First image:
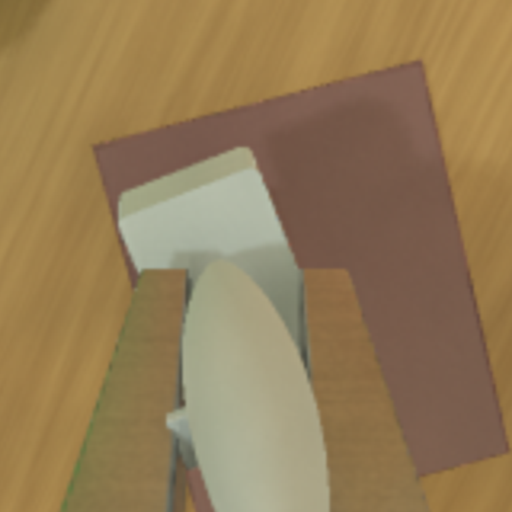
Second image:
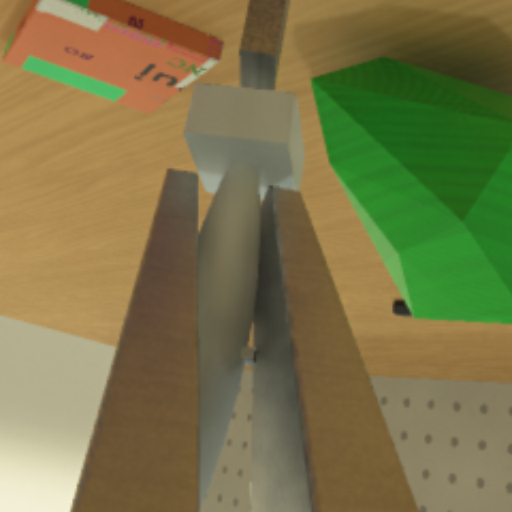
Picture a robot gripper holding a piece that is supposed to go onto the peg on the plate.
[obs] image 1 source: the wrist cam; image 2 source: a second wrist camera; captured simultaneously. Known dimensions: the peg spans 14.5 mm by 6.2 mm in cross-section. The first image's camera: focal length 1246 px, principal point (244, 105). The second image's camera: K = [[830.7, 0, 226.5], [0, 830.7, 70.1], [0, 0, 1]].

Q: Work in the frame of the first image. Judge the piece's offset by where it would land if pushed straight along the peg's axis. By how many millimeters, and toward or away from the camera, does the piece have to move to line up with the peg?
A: 9 mm away from the camera.
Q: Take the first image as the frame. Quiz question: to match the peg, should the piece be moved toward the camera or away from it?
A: Away from it
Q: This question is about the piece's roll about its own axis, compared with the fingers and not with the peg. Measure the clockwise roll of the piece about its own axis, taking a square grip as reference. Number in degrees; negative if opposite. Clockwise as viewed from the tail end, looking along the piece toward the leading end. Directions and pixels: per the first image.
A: -21
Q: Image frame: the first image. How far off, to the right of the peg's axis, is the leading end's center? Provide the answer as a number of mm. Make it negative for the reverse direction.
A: -1
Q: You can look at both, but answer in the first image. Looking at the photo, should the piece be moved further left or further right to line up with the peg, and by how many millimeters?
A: Further right, 1 mm
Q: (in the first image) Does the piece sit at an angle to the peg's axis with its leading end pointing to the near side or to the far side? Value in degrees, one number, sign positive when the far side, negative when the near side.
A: -4
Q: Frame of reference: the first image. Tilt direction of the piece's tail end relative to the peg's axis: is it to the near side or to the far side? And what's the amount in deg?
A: 4 degrees to the far side
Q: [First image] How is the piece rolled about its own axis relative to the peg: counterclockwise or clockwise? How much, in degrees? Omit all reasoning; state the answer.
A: 7 degrees counterclockwise
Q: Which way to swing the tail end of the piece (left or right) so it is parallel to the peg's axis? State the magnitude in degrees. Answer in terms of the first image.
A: 1 degree left
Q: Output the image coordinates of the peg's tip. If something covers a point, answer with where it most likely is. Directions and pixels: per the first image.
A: (236, 309)
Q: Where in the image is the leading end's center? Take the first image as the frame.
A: (219, 259)
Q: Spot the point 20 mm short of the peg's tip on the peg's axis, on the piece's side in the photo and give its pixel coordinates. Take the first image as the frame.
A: (247, 368)
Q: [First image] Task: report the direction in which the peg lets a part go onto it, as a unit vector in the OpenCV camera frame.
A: [-0.07, -0.18, 0.98]
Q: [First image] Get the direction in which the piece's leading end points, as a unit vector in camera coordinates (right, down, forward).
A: [-0.10, -0.24, 0.96]
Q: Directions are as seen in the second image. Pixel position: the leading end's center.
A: (253, 122)
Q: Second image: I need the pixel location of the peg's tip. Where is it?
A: (257, 71)
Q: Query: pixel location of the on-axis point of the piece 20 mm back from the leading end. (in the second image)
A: (232, 227)
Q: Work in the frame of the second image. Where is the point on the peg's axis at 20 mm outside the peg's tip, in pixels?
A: (236, 180)
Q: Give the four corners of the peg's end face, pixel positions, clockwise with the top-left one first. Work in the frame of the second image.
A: (239, 49), (276, 55), (274, 91), (240, 86)
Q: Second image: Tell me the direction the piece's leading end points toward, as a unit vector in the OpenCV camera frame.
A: [0.19, -0.85, 0.49]
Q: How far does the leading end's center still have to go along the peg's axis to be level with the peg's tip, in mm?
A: 6 mm
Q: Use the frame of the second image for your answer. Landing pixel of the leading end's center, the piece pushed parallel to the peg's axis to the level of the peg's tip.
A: (258, 93)
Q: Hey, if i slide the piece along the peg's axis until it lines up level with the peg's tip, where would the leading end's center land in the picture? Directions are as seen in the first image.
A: (217, 246)
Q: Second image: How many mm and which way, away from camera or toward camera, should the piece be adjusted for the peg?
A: 9 mm toward the camera.
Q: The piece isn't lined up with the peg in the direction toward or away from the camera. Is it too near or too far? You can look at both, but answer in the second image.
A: Too far
